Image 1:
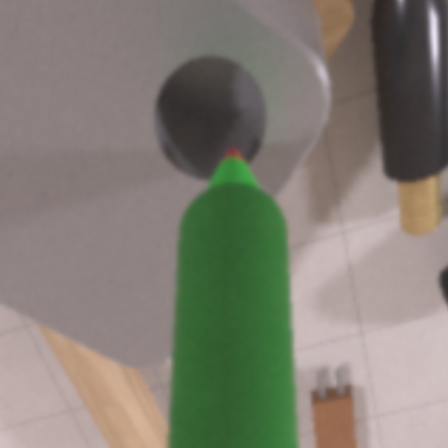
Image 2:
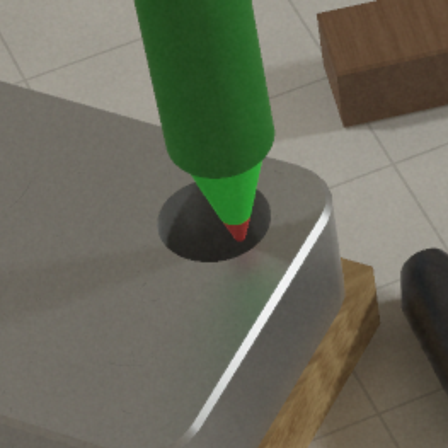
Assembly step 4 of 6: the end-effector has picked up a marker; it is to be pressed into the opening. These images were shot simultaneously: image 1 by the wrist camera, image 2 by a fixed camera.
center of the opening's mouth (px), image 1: (210, 121)
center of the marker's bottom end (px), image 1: (232, 153)
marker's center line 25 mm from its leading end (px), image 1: (232, 238)
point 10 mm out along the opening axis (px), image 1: (210, 151)
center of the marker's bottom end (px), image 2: (239, 237)
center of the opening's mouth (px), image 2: (214, 219)
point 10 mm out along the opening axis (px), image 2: (206, 178)
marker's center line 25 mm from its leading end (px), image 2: (220, 137)
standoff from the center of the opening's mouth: 0 mm
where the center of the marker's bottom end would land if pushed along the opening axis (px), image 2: (240, 237)
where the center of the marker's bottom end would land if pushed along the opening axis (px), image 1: (232, 153)
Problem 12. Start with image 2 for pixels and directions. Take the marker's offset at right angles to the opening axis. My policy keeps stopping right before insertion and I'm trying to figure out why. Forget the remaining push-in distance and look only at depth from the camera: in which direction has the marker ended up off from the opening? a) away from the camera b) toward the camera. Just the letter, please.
b
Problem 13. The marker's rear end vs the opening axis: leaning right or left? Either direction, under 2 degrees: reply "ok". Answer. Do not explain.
ok
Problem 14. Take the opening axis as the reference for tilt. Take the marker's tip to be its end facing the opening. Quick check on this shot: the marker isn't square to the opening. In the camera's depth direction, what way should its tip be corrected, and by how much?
Toward the camera, 2°
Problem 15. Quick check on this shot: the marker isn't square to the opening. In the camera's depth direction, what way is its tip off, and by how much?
Away from the camera, 2°
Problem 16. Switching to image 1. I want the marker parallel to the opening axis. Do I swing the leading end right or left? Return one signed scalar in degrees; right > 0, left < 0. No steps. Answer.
-1
